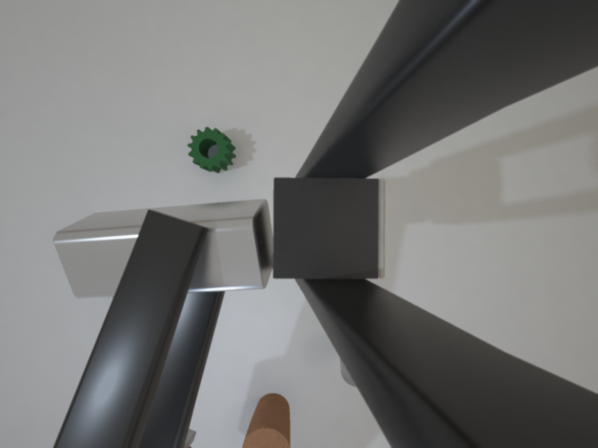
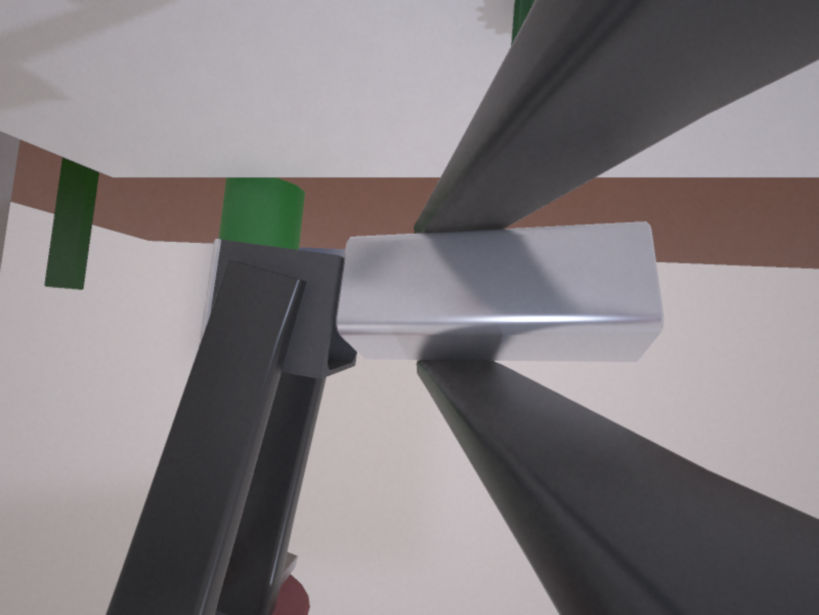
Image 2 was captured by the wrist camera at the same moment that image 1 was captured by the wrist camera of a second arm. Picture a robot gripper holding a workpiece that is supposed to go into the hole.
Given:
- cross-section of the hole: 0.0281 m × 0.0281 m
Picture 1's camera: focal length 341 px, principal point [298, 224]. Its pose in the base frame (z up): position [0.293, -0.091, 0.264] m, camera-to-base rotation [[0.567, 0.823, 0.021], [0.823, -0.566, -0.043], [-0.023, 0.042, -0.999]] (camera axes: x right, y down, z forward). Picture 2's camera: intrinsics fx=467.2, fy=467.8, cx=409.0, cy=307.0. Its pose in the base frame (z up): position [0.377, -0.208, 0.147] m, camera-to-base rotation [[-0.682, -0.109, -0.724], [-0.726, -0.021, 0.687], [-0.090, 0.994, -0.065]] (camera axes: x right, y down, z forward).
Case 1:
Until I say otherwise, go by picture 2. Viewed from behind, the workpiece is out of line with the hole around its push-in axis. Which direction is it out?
Clockwise

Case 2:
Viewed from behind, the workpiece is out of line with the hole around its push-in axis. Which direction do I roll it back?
Counterclockwise

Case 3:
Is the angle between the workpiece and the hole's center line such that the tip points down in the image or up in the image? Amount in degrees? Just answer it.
9° down

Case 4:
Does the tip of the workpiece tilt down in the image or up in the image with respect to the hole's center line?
down

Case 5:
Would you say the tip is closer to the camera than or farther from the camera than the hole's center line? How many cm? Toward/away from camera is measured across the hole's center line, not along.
0.5 cm closer

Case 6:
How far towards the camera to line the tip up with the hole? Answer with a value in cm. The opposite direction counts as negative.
-0.5

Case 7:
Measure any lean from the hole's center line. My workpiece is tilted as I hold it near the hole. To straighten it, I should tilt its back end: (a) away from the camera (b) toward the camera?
a

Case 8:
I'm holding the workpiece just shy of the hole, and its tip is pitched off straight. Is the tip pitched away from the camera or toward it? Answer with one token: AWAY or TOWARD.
AWAY

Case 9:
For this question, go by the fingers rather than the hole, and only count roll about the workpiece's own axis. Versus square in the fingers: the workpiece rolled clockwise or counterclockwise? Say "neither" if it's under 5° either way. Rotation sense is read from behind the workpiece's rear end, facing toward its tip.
clockwise

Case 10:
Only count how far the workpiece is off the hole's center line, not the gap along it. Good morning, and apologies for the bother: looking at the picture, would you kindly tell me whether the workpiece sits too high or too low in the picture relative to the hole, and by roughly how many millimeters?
Too high, by 5 mm

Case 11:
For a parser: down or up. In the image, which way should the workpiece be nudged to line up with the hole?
down
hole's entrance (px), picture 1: [274, 228]
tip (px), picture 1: [266, 241]
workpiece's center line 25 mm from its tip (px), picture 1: [201, 245]
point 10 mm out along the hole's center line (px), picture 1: [246, 227]
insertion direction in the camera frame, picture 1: [1.00, 0.01, 0.04]
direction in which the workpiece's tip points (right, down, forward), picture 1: [0.99, -0.07, -0.11]
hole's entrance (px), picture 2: [349, 317]
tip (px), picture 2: [357, 300]
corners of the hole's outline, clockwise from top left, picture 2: [341, 262], [368, 273], [354, 361], [325, 372]
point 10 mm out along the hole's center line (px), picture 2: [383, 322]
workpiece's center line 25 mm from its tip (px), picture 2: [448, 298]
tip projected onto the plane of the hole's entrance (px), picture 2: [346, 299]
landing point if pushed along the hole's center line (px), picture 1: [274, 241]

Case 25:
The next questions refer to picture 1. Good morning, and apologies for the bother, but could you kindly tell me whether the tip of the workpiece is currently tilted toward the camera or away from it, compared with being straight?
Toward

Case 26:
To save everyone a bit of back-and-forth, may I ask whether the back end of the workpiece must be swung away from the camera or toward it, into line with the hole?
Toward
